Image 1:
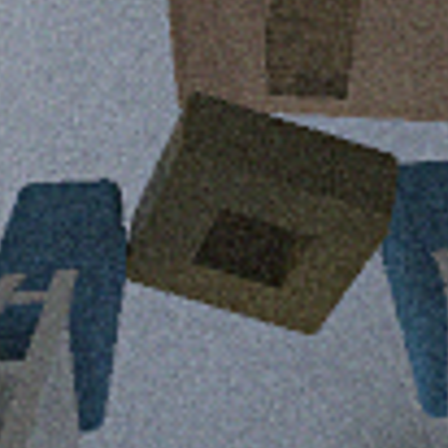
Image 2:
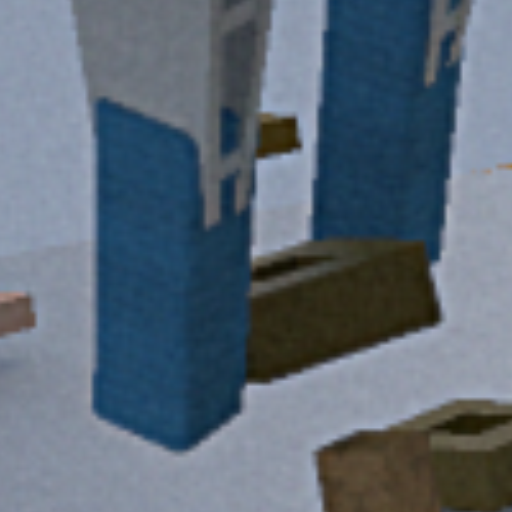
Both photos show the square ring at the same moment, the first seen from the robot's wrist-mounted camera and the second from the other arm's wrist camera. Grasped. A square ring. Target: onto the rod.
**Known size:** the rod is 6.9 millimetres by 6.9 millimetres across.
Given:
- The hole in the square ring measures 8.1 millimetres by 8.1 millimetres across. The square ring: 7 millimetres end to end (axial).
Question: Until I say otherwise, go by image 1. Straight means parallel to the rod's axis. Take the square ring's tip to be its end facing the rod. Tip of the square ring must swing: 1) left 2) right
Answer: 2

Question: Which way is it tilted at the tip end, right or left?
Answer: left

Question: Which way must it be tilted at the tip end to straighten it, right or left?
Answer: right

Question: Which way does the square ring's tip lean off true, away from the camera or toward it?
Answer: Toward

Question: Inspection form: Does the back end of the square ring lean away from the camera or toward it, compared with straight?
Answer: The back end leans 5° away from the camera.

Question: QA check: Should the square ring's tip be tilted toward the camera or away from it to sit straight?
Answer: The tip should be tilted 5° away from the camera.

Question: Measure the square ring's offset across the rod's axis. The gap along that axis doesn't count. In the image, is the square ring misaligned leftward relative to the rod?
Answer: Yes

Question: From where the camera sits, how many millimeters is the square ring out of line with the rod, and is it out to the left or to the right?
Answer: 1.9 mm, to the left

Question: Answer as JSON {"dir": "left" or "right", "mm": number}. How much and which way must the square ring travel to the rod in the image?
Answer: {"dir": "right", "mm": 1.9}

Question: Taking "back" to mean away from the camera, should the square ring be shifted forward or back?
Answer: forward

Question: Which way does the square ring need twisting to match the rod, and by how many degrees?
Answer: Counterclockwise, 23°

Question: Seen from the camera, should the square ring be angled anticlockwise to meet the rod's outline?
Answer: Yes

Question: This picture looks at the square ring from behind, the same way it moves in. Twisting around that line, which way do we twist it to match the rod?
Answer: Counterclockwise.

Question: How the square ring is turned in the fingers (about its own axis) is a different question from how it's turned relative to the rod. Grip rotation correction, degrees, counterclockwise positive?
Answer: +22°
